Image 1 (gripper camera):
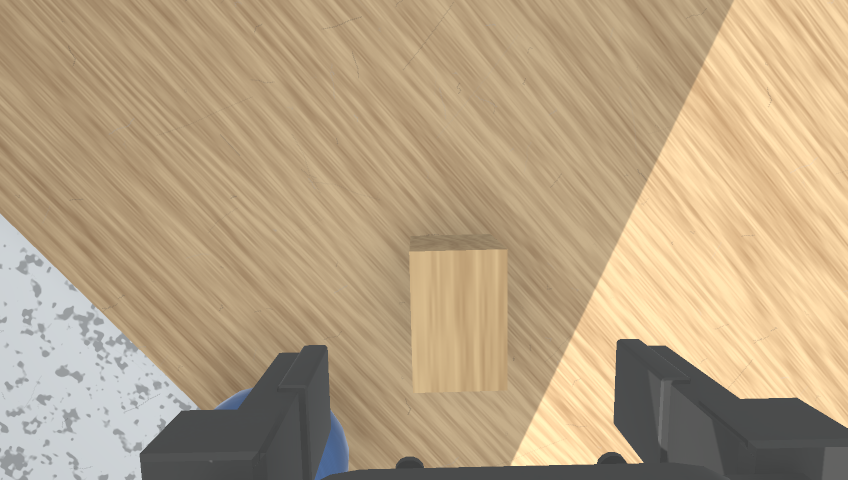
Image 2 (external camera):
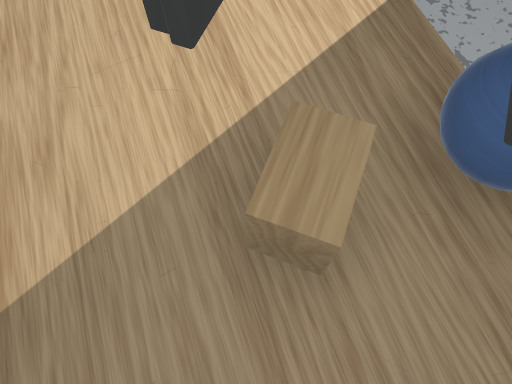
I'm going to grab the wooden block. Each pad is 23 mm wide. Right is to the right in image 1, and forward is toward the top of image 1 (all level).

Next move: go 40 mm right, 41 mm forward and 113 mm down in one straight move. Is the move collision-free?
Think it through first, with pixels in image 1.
Path of the gripper's tip: (472, 385) to (530, 210)
Height above the table: 111 mm to -2 mm
After 72 mm, a finger hits the wooden block at (409, 251).
Answer: No.
